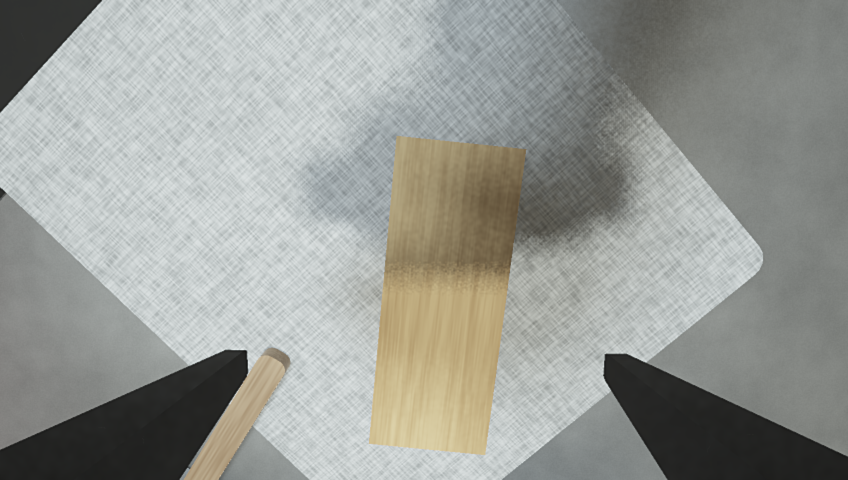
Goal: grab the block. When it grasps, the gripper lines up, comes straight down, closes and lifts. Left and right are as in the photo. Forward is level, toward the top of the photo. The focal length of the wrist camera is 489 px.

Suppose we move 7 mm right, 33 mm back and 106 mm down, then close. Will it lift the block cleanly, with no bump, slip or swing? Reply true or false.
false

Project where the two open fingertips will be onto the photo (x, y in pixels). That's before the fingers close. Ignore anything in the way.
(342, 335) and (538, 337)

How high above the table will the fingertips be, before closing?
53 mm

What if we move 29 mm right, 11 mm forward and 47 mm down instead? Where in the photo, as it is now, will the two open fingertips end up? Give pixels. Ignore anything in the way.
(371, 279) and (638, 282)

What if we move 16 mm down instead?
(266, 339) and (585, 342)

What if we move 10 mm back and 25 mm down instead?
(277, 358) and (574, 361)
